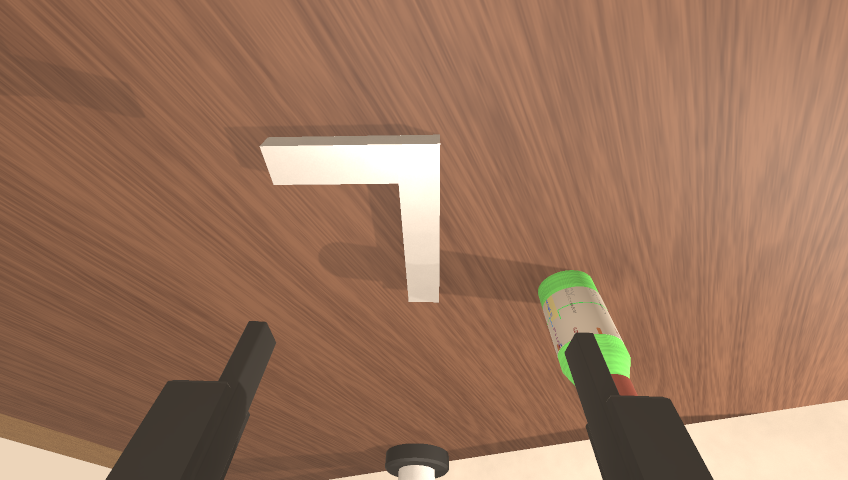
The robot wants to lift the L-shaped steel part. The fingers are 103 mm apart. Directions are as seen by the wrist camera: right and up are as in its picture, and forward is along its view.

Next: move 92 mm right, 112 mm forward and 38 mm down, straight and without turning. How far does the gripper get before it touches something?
About 83 mm

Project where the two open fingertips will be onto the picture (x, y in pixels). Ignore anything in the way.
(480, 342) and (630, 347)

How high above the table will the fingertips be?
34 mm

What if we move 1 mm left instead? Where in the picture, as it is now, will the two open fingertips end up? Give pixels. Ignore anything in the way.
(268, 333) and (565, 343)

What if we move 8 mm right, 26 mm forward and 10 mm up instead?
(320, 293) and (562, 301)
